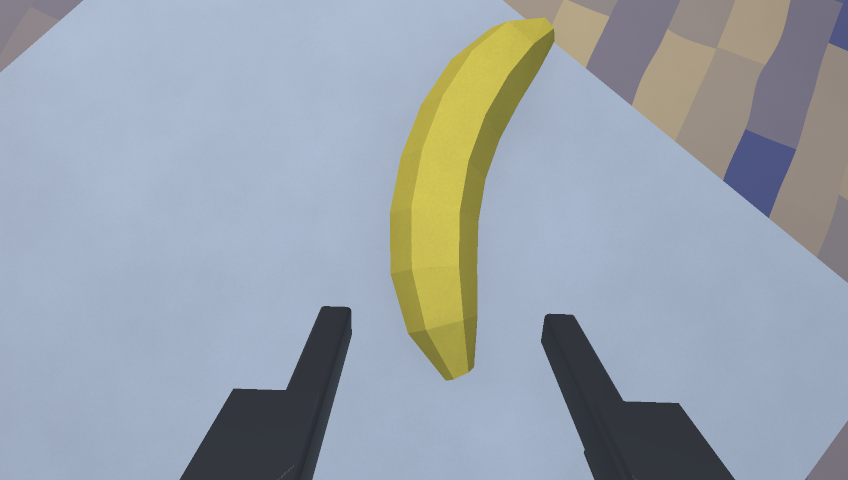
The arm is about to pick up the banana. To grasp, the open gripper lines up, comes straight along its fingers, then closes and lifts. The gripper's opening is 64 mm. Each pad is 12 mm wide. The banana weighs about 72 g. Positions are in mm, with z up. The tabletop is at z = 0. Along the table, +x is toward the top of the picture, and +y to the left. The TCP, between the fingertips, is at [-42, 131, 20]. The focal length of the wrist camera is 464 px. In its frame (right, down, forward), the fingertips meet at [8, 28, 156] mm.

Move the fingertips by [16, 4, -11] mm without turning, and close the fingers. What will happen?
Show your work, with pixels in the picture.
Open fingertips: [347, 275] and [522, 281]
Their height above the table: 9 mm
Way in: clear.
The fingers overlap it by 20 mm from their tips.
Width at the pads: 30 mm
Once gripped, the pads press on it head-on.
Weight: about 72 g
Center of mass: [458, 172]
The pads can hold that.
Answer: It's held firmly, and lifts cleanly.
